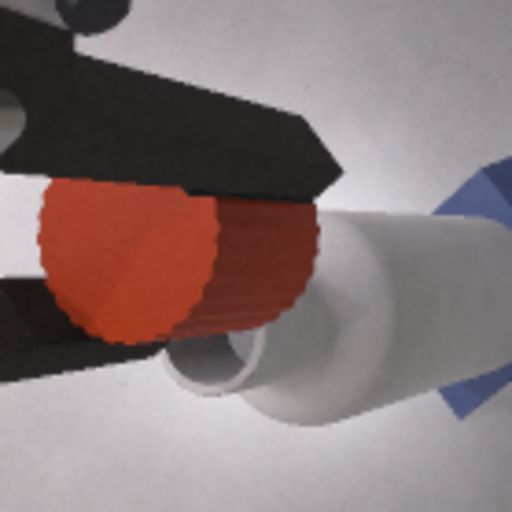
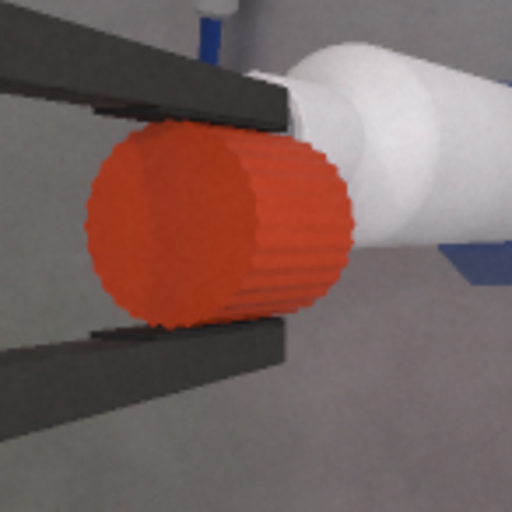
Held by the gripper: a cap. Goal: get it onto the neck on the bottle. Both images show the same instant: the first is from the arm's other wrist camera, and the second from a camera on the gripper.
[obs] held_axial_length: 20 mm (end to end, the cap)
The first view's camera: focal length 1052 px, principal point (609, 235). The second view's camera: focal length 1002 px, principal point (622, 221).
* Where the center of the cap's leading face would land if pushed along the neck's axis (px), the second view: (286, 225)
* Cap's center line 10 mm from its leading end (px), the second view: (225, 224)
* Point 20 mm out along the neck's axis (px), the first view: (97, 346)
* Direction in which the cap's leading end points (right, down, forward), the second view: [0.29, 0.01, 0.96]
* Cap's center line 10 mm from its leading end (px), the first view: (184, 234)
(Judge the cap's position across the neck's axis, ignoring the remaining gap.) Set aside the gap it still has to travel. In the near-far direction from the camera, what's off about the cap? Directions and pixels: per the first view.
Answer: It's too near the camera.
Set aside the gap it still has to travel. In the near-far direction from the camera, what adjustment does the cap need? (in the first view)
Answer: Move it farther from the camera.
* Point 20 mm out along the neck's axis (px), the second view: (140, 120)
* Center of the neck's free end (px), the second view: (251, 134)
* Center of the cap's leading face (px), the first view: (237, 235)
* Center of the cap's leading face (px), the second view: (275, 225)
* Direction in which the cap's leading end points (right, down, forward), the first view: [0.29, 0.01, 0.96]
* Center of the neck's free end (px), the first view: (208, 331)
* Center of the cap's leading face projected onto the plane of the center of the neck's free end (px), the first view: (247, 235)
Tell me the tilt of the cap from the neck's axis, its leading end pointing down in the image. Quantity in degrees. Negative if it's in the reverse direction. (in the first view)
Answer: +1
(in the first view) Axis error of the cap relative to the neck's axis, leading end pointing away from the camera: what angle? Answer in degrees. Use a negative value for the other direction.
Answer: -1
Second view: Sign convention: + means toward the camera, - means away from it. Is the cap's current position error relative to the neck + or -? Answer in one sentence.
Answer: The error is +.
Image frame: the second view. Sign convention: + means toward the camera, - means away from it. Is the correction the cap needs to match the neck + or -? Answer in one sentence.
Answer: The correction is -.
